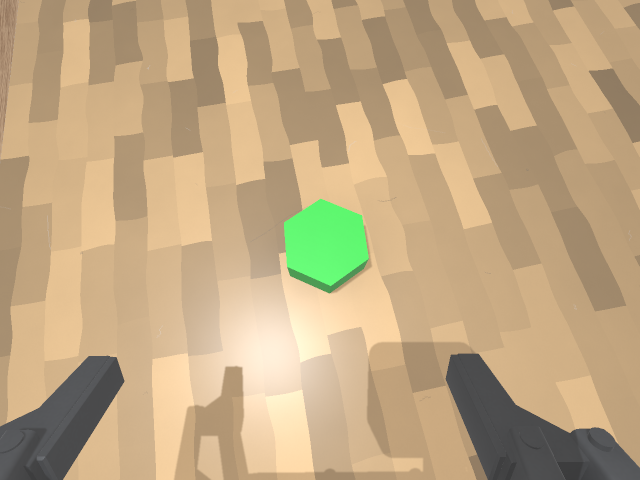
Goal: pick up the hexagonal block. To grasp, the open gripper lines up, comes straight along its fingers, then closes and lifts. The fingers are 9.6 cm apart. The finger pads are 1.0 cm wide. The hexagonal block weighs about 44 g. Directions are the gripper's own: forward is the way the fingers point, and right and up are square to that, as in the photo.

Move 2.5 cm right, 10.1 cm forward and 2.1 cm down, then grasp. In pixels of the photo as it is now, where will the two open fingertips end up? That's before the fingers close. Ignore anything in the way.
(262, 262) and (426, 261)

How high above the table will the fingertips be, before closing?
2.7 cm

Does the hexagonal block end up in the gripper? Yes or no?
No

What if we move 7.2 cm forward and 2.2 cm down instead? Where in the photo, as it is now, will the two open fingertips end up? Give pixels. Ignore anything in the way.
(204, 292) and (392, 291)
